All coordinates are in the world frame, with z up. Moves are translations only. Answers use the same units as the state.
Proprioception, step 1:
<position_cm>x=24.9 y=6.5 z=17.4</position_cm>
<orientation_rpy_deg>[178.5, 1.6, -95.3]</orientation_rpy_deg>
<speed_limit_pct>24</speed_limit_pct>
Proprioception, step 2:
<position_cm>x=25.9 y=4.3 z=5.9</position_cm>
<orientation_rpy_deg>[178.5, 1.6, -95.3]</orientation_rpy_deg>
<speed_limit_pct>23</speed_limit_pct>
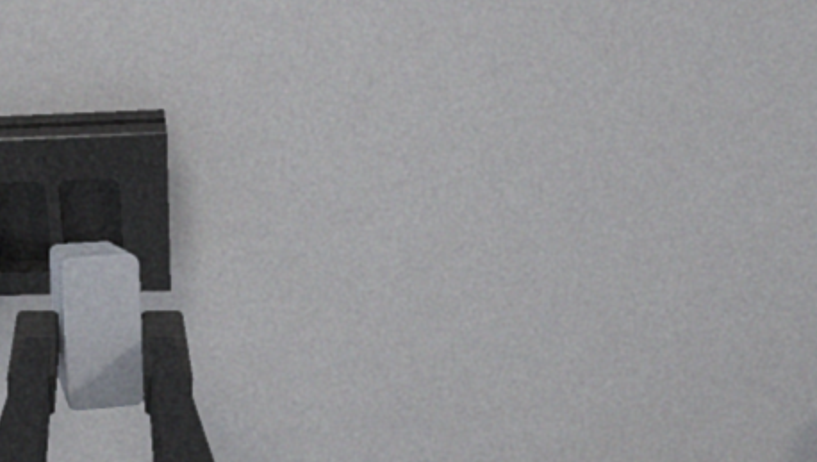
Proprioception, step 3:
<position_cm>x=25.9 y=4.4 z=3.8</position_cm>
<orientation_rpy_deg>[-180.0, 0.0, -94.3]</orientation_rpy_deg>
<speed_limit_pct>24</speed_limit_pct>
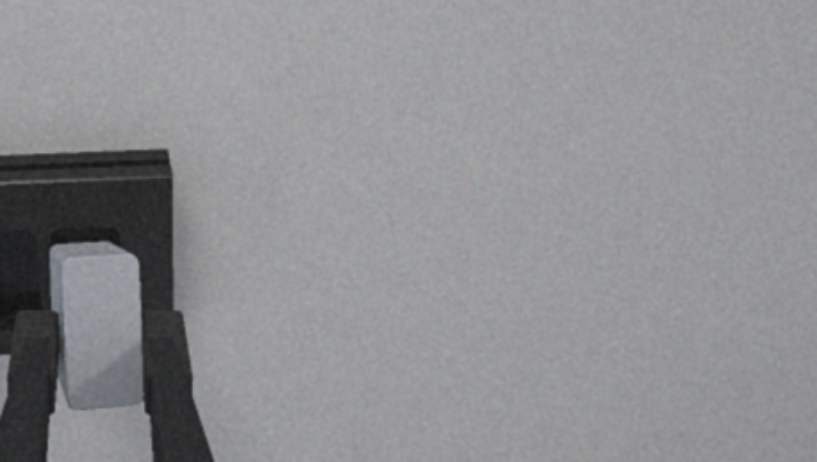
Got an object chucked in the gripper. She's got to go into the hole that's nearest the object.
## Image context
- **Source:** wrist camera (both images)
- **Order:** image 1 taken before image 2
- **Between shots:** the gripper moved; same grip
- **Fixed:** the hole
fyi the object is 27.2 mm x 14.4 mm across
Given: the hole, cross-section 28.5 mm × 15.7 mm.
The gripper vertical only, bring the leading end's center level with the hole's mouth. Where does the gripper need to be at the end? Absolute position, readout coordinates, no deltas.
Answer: x=25.9 y=4.4 z=2.9
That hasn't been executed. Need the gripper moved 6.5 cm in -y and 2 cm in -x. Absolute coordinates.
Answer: x=23.9 y=-2.1 z=3.8
